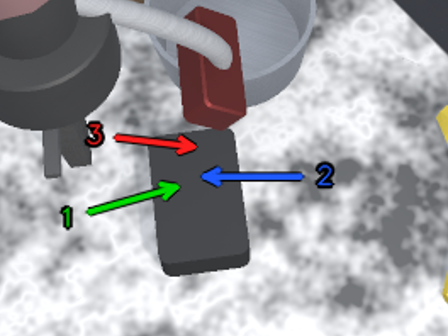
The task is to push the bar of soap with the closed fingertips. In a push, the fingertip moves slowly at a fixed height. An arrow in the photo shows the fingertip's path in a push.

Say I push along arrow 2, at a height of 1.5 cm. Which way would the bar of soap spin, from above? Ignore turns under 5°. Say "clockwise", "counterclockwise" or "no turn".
counterclockwise
